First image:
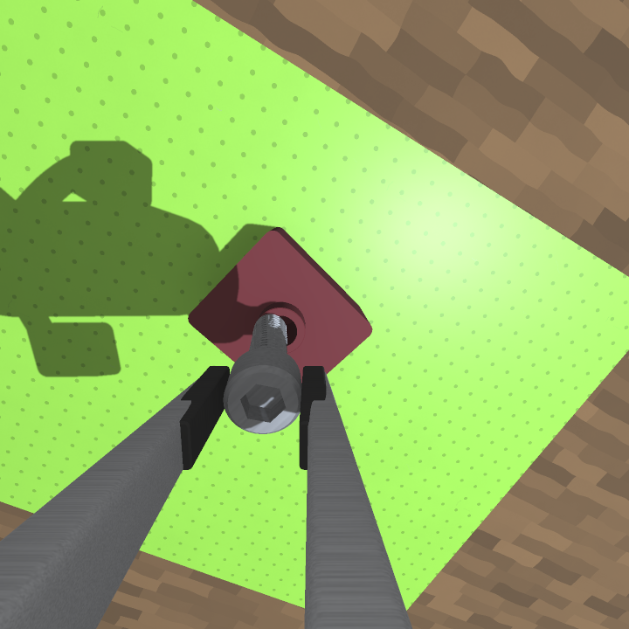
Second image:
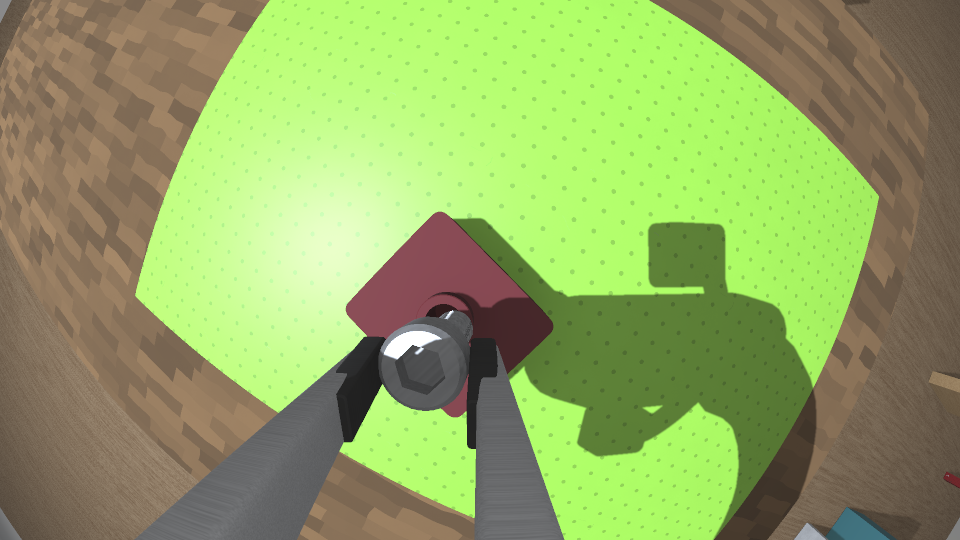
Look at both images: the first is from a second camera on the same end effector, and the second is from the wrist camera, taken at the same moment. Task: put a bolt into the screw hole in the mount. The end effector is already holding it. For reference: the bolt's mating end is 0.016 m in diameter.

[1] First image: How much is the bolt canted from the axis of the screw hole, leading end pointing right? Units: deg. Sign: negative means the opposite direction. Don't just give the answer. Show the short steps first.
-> Leading end at [270, 328]
50 mm back along its center line: [265, 379]
If it were straight, that would be at [257, 376]
The difference has a component of 8.5 px right
At about 2.86 px/mm, that's 8.5 / 2.86 = 3.0 mm
Its tail end leans asin(3.0 / 50) = 3° that way, so its leading end points left
Final answer: -3
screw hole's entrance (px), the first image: [280, 331]
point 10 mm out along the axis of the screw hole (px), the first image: [279, 339]
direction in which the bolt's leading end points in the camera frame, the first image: [-0.08, -0.30, 0.95]
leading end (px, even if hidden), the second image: [454, 328]
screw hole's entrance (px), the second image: [443, 323]
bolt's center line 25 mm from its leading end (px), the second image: [445, 340]
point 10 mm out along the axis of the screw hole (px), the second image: [440, 327]
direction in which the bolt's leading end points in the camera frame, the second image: [0.08, -0.03, 1.00]
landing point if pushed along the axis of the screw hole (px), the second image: [455, 327]
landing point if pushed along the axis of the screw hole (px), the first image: [270, 328]
